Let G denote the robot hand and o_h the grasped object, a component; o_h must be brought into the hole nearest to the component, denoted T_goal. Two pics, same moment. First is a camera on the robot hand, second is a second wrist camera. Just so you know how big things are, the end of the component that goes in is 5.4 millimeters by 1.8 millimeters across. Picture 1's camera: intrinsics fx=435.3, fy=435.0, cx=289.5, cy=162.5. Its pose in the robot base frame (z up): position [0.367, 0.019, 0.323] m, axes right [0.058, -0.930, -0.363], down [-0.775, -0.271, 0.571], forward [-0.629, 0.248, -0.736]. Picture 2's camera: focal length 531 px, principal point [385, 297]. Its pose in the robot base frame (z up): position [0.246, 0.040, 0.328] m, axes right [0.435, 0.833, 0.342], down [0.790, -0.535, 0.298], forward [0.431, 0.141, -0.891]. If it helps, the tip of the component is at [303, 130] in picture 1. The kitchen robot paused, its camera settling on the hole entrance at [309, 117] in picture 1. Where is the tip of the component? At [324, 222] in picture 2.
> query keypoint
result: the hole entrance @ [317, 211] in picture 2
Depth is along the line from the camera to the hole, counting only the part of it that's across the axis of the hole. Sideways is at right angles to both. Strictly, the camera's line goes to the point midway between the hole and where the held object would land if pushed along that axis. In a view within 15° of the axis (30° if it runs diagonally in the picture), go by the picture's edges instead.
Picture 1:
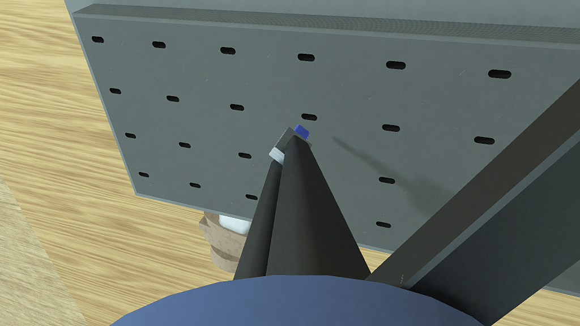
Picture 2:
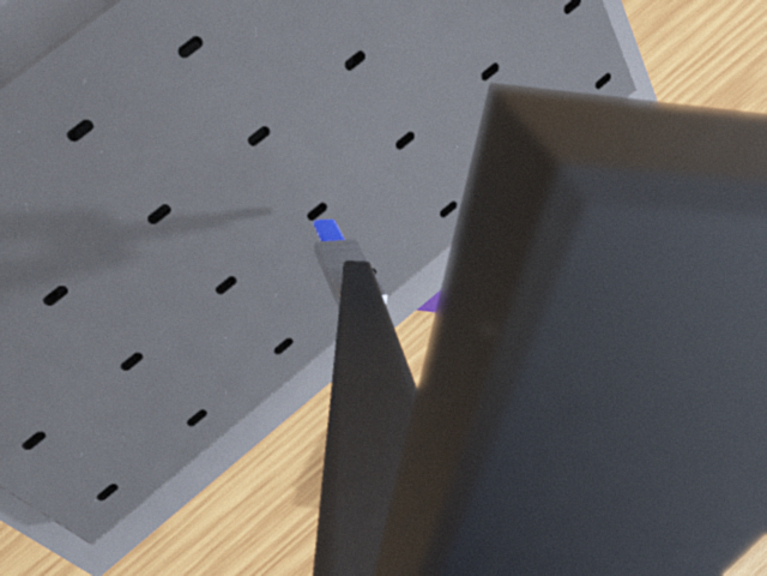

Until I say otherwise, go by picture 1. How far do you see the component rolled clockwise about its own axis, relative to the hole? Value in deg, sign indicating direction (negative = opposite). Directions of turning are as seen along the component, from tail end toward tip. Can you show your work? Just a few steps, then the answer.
Across its tip, its midline runs from [297, 125] to [309, 134]
Matched to the hole, that would run from [295, 129] to [310, 130]
So it's rolled about 36° clockwise
Answer: 36
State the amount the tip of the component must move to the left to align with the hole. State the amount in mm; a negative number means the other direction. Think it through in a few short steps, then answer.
Tip at [303, 130], hole at [309, 117]
Gap along the axis ≈ 9.9 mm
Pushed straight in, it lands at [312, 116]
Its miss has a component of 2.0 px to the right
Scale that way ≈ 2.73 px/mm
Offset = 2.0 / 2.73 = 0.7 mm
Answer: 0.7
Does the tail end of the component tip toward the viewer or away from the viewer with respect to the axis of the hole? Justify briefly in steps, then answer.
If it were straight, the component would be seen about 38° from end-on
It's seen about 18° from end-on
Its tail end leans 38 - 18 = 20° toward the viewer, so its tip points away from the viewer
Answer: Toward
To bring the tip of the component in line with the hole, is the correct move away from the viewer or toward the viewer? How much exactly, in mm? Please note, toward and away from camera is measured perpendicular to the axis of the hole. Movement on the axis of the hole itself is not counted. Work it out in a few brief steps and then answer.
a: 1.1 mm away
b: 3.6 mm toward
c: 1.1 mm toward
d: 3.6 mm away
Picture 1: tip at [303, 130], hole at [309, 117]
Picture 2: tip at [324, 222], hole at [317, 211]
Let g be the gap along the axis, d the offset away from picture 1's camera, and s the offset to the right in picture 1
s ≈ 0.7 mm
In picture 1 it looks 4.9 mm out along the axis: 0.59 g + 0.81 d = 4.9
In picture 2 it looks 2.8 mm out along the axis: 0.27 g - 0.63 d - 0.73 s = 2.8
Solving: g = 9.8 mm, d = -1.1 mm
Answer: a
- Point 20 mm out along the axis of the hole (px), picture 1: [289, 146]
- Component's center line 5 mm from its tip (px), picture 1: [300, 134]
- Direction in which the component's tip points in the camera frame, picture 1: [0.18, -0.34, 0.92]
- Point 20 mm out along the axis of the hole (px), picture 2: [337, 225]
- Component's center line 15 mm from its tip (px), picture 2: [340, 256]
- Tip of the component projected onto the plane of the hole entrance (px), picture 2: [314, 216]
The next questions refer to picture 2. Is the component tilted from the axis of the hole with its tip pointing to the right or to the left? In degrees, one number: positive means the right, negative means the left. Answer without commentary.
0
